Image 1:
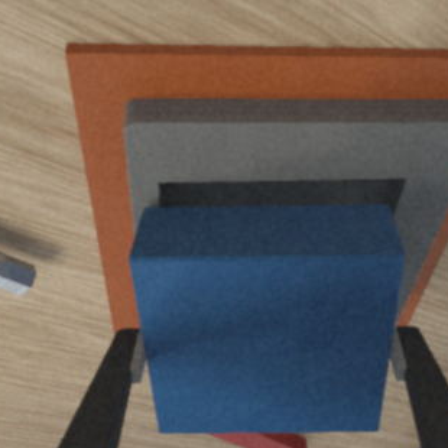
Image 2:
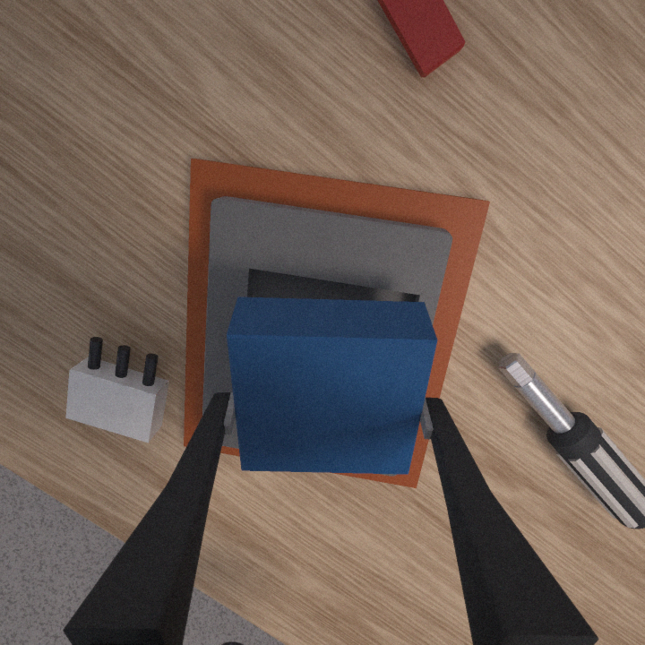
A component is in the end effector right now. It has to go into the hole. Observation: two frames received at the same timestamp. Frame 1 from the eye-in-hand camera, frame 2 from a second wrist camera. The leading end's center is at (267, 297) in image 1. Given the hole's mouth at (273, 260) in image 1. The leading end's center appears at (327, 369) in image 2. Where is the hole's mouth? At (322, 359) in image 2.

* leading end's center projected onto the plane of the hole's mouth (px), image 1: (262, 265)
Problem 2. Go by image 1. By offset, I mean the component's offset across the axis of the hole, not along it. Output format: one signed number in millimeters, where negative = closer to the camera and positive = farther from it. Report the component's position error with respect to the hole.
1.1
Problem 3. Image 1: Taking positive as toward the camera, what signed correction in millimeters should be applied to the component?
+1.1 mm
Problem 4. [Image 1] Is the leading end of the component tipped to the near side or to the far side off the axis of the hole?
far side
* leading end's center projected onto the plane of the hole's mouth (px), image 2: (330, 356)
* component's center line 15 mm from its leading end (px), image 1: (267, 337)
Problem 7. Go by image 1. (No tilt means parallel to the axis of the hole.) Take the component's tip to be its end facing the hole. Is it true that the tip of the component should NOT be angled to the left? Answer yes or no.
no
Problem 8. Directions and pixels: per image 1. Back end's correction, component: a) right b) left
a
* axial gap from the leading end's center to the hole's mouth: 11.2 mm
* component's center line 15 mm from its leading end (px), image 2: (328, 399)
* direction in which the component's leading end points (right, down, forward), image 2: [0.00, -0.56, 0.83]
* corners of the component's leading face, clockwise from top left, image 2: (240, 297), (421, 302), (398, 427), (251, 424)
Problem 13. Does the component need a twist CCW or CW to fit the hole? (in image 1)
It needs a 5.0° twist CW.
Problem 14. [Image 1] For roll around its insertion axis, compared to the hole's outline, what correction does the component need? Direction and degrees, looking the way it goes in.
Clockwise 5.0°
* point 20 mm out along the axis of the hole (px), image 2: (315, 384)
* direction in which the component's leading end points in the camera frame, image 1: [0.00, -0.56, 0.83]
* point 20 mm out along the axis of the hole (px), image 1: (283, 321)
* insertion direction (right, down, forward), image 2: [0.11, -0.34, 0.93]
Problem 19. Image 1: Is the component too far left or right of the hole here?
left
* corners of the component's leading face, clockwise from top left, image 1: (147, 208), (385, 205), (365, 370), (171, 372)
